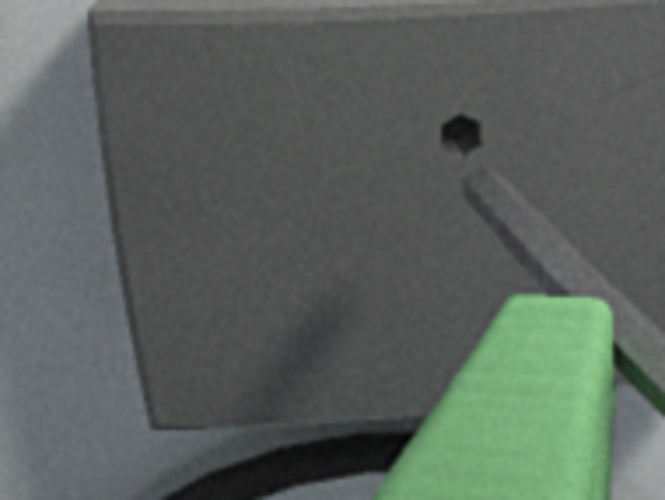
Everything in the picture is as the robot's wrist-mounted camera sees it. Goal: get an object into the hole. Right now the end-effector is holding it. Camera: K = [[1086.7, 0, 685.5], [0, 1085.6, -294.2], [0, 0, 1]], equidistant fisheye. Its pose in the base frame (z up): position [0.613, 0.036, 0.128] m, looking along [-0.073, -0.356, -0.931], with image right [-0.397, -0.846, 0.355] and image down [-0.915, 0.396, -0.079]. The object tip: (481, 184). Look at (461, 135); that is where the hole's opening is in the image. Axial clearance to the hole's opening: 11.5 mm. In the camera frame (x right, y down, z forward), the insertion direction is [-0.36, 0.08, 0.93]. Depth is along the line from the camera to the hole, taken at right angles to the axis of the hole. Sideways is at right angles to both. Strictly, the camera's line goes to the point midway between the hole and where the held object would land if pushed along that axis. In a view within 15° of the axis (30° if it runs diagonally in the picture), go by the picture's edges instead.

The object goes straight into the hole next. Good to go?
Not yet. Tilt the object's tail end 7° left and 7° towards the camera, pivoting on its tip. Turn it 3° counterclockwise, as seen from its tail end. Move the object 1 mm right and 1 mm towards the camera. Then guide it straight in.
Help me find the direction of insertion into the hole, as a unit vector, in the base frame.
[0.00, 0.00, -1.00]
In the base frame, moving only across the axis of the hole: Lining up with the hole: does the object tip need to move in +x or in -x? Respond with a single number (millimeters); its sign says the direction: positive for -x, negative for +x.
-1
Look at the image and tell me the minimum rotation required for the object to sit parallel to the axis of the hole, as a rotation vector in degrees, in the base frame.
[-7, 7, 0]
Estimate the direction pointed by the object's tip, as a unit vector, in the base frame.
[0.12, 0.11, -0.99]
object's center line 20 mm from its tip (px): (567, 276)
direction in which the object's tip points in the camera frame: [-0.49, 0.01, 0.87]
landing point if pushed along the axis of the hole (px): (461, 147)
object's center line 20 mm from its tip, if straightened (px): (529, 268)
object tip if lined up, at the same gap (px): (481, 170)
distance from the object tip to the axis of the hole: 1 mm
